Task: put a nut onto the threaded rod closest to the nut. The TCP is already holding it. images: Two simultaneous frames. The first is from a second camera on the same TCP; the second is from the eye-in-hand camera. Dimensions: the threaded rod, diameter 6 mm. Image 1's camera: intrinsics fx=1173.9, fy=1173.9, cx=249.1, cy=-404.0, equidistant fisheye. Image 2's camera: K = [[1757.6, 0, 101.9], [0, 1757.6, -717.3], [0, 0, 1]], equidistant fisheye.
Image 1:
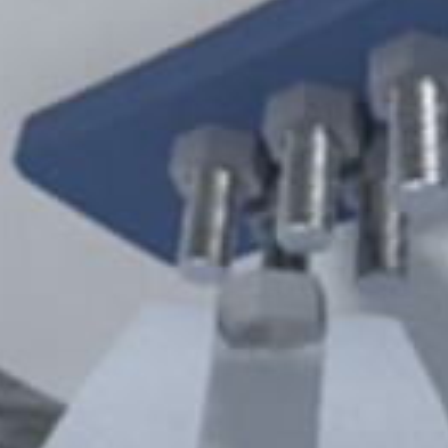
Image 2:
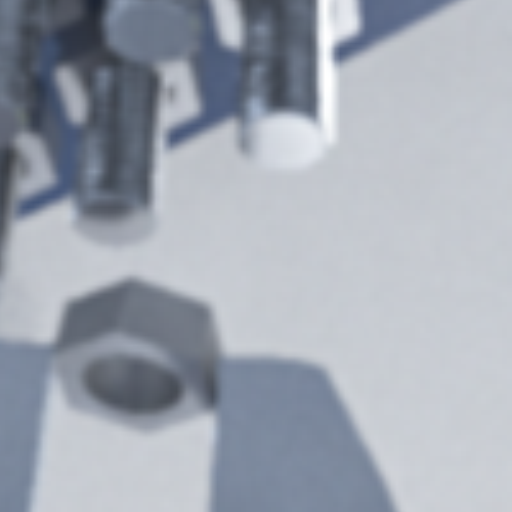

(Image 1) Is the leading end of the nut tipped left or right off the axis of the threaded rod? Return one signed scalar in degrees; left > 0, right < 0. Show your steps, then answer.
Leading end at (271, 287)
10 mm back along its center line: (274, 380)
If it were straight, that would be at (262, 378)
The difference has a component of 11.5 px right
At about 10.92 px/mm, that's 11.5 / 10.92 = 1.1 mm
Its rear end leans asin(1.1 / 10) = 6° that way, so its leading end points left
Answer: 6
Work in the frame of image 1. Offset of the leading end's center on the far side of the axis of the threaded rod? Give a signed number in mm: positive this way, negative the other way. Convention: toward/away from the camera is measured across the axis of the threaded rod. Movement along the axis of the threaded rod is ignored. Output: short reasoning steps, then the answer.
Image 1: leading end at (271, 287), threaded rod at (304, 241)
Image 2: leading end at (146, 326), threaded rod at (113, 223)
Let g be the gap along the axis, d the offset away from image 1's camera, and s the offset to the right in image 1
s ≈ -2.9 mm
In image 1 it looks 4.9 mm out along the axis: 0.87 g + 0.49 d + 0.01 s = 4.9
In image 2 it looks 6.8 mm out along the axis: 0.79 g - 0.62 d + 0.02 s = 6.8
Solving: g = 6.9 mm, d = -2.2 mm
Answer: -2.2
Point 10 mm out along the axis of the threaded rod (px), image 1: (297, 327)
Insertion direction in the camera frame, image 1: [0.09, -0.49, 0.87]
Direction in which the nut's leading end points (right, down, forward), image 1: [-0.01, -0.55, 0.84]
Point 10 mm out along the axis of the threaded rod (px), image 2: (98, 341)
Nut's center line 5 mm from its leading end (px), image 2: (132, 383)
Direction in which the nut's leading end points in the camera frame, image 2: [0.20, -0.29, 0.94]
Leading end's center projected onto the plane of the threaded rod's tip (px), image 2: (154, 247)
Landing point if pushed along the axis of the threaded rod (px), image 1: (277, 229)
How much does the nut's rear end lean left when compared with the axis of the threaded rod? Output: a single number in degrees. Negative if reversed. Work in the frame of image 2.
6
